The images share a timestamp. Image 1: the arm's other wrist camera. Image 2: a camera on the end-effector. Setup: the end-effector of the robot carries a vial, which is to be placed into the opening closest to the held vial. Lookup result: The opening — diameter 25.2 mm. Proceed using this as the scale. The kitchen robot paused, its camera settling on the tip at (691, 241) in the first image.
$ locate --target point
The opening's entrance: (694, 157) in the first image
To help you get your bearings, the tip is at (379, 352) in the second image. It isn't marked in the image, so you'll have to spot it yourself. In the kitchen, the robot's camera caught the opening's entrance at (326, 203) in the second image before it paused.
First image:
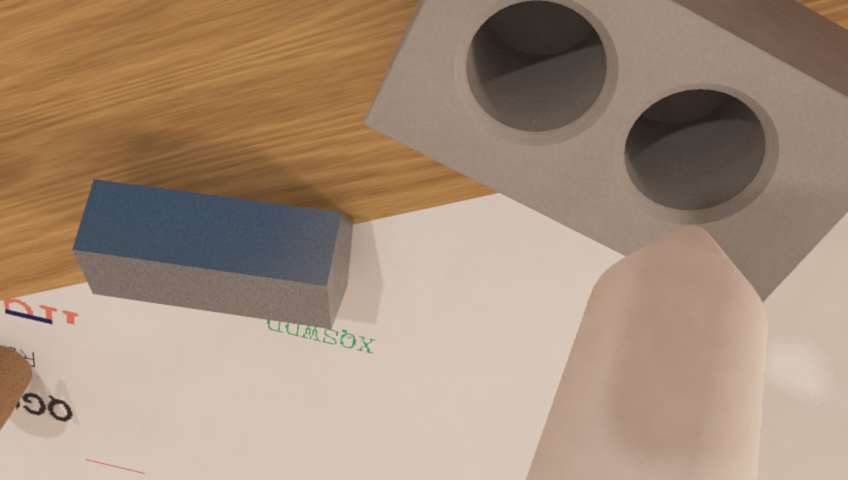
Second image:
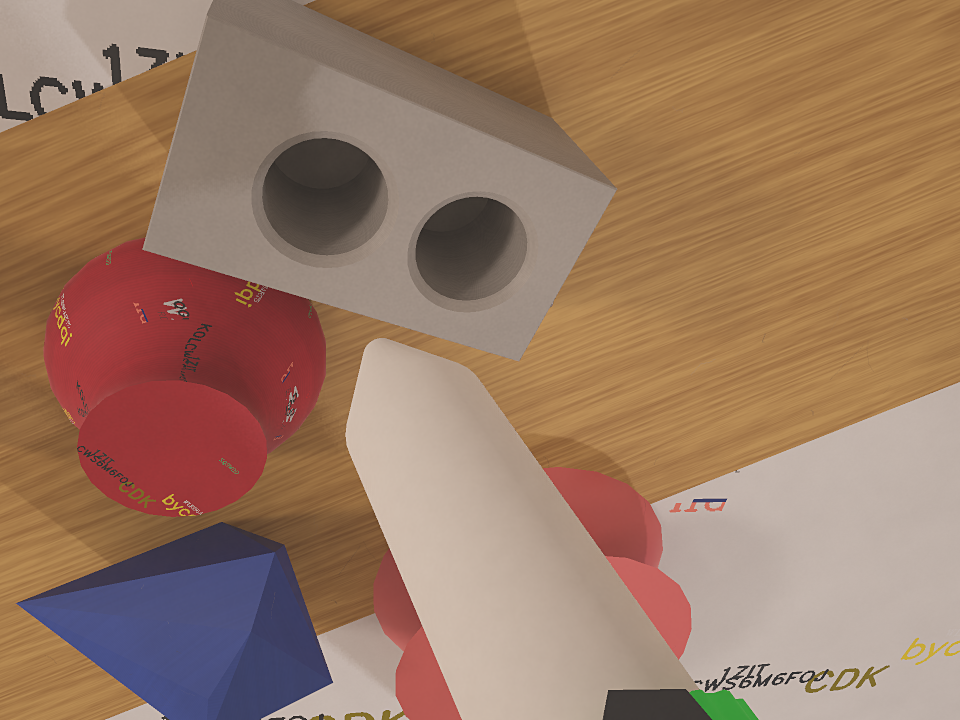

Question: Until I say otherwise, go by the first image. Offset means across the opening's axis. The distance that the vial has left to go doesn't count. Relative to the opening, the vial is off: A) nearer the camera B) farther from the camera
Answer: A
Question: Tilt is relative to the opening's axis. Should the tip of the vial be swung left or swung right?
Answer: It should be swung left.
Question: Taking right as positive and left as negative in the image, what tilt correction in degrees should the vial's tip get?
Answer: -10.7°
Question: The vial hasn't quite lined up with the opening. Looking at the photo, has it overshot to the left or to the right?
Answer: It has overshot to the left.
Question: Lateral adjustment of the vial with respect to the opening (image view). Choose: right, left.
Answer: Right
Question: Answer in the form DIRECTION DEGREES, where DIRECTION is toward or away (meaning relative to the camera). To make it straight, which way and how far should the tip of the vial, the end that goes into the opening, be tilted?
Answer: toward 4.1
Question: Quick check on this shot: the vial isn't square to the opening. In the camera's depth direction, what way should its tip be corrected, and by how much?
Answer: Toward the camera, 4.1°
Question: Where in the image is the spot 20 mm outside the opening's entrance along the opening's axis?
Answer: (706, 214)
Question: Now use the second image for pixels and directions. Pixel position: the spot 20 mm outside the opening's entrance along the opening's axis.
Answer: (331, 246)
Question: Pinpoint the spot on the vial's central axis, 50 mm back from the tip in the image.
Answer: (506, 578)
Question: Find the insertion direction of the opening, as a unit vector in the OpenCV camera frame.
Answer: [-0.20, -0.56, 0.81]
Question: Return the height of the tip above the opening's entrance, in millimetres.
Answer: 42.5 mm
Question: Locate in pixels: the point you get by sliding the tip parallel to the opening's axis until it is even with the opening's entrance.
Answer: (360, 240)
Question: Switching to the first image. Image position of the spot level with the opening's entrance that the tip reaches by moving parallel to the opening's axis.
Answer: (669, 110)
